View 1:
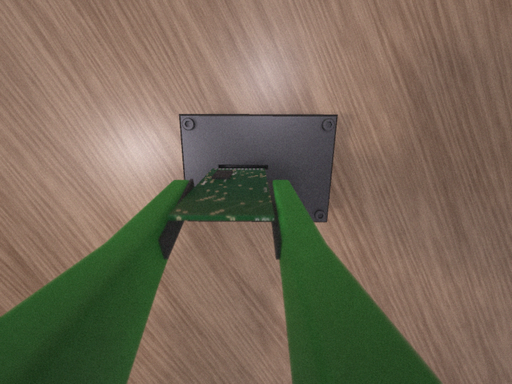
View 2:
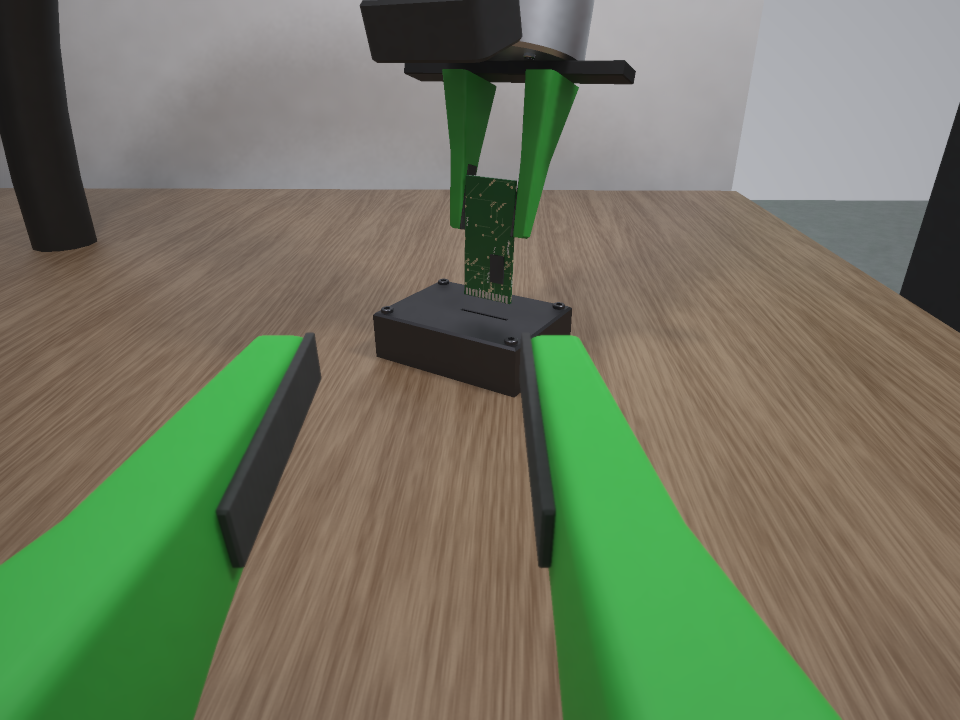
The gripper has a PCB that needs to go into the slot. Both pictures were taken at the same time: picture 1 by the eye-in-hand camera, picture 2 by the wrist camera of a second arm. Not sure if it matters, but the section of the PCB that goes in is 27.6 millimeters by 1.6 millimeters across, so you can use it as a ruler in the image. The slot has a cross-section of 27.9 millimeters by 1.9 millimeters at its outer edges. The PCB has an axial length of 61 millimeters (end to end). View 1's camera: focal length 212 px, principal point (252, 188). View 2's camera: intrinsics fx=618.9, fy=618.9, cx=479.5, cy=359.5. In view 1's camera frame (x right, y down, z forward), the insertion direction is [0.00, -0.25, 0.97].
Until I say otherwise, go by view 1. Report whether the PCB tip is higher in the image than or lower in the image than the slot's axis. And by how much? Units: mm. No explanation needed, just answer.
0.0 mm
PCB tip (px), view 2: (487, 298)
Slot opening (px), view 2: (484, 314)
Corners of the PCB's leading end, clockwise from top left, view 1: (212, 168), (264, 168), (264, 171), (212, 171)
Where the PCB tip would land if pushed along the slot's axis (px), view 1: (239, 167)
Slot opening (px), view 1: (243, 167)
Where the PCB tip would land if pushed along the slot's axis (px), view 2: (487, 315)
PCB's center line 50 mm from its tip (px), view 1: (226, 203)
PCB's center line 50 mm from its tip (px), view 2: (490, 200)
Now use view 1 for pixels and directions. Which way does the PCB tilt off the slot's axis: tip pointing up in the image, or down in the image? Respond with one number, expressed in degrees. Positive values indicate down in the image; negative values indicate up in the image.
-2
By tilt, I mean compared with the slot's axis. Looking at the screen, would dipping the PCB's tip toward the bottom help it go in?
Yes
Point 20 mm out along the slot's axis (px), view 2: (483, 278)
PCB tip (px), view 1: (238, 169)
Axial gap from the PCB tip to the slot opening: 9.0 mm
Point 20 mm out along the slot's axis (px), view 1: (241, 173)
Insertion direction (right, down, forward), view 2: [0.01, 0.90, 0.45]
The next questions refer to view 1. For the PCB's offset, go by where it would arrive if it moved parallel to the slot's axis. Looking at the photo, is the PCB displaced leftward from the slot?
Yes
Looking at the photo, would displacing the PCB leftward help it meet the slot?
No
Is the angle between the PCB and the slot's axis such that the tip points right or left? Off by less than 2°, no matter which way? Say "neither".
neither
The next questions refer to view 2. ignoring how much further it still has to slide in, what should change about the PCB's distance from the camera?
make it farther
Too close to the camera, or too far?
Too close.
